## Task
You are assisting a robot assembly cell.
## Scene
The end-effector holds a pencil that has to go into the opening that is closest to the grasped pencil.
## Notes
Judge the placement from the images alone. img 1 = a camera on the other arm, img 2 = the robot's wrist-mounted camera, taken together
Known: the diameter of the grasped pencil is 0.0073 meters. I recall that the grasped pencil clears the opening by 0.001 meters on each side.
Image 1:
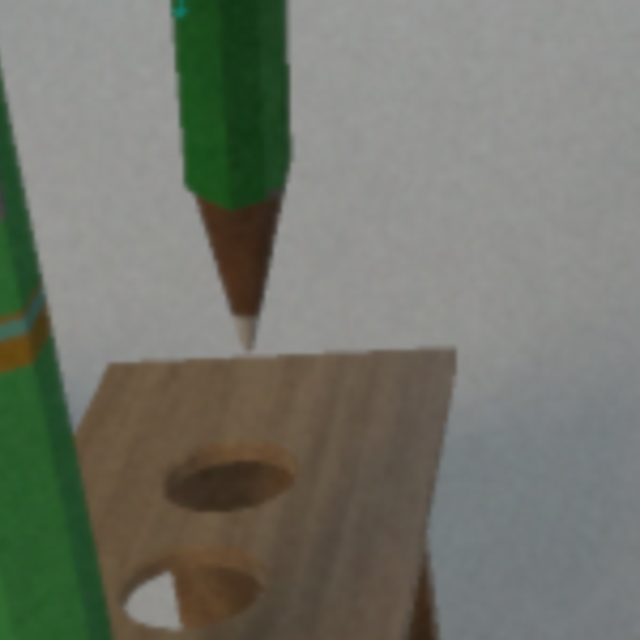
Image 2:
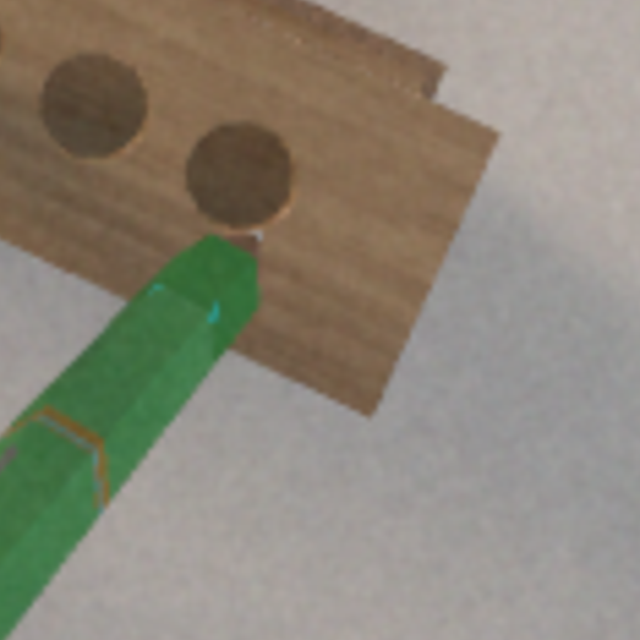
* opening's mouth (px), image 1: (228, 475)
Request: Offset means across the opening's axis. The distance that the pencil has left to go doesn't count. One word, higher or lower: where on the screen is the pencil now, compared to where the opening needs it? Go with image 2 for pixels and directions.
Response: lower
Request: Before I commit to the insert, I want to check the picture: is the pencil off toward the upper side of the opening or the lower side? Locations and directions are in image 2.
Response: It's off toward the lower side in the picture.
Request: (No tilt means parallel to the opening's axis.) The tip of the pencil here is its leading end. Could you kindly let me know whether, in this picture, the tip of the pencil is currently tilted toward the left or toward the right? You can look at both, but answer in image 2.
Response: The tip is tilted toward the right.
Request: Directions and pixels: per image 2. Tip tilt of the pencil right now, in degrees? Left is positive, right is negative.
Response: -19°
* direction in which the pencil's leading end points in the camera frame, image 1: [0.13, 0.72, 0.69]
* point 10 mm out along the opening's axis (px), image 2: (258, 202)
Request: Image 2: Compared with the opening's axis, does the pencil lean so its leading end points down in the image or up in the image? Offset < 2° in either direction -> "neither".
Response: neither
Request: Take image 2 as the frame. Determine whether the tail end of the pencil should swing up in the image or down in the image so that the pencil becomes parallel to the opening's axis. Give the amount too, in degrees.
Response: 1° up
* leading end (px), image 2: (256, 234)
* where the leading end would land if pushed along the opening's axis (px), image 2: (241, 208)
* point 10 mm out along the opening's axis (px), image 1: (208, 350)
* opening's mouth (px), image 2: (241, 177)
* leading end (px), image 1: (247, 348)
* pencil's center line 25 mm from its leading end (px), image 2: (190, 311)
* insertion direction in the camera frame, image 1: [0.19, 0.89, 0.41]
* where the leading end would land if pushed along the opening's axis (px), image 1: (266, 467)
